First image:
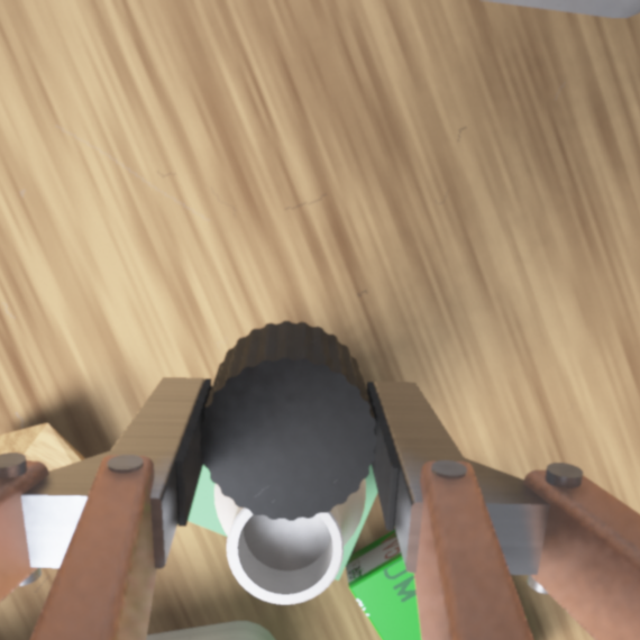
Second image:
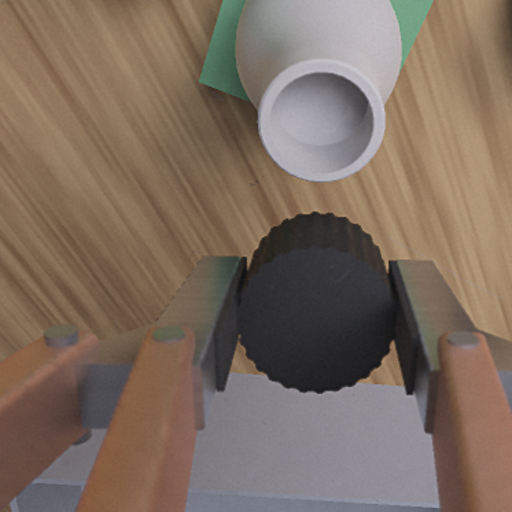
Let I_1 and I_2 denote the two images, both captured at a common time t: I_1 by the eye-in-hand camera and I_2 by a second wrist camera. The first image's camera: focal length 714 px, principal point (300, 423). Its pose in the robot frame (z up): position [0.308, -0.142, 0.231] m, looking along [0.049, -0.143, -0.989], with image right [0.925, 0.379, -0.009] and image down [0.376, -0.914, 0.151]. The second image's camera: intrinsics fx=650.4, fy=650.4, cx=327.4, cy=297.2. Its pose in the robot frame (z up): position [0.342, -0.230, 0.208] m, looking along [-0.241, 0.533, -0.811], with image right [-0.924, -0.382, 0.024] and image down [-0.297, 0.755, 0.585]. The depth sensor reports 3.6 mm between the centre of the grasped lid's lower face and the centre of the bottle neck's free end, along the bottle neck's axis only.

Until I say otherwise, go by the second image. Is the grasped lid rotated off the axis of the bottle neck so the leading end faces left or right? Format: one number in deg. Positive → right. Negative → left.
1
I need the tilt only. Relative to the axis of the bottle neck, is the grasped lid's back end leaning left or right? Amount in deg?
1° left
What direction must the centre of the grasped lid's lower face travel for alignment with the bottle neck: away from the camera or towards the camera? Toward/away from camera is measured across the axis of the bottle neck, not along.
Towards
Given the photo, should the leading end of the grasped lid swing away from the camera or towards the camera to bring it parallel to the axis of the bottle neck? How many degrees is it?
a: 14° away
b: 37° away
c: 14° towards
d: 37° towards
c
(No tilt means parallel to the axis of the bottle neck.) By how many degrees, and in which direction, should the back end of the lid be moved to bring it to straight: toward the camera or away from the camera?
14°, away from the camera
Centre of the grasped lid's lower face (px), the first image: (289, 394)
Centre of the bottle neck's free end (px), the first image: (285, 549)
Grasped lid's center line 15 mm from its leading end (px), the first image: (288, 423)
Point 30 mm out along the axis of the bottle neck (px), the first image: (279, 607)
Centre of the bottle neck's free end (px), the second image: (321, 125)
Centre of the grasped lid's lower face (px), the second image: (317, 278)
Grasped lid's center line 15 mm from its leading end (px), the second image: (317, 305)
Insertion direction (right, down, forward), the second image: [-0.02, -0.59, 0.81]
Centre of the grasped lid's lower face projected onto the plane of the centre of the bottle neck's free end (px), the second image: (317, 268)
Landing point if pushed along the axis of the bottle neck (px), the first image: (289, 392)
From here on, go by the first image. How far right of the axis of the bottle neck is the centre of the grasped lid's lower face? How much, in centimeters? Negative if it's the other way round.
0.10
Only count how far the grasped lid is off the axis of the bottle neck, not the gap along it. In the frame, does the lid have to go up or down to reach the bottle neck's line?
It has to go down in the frame.
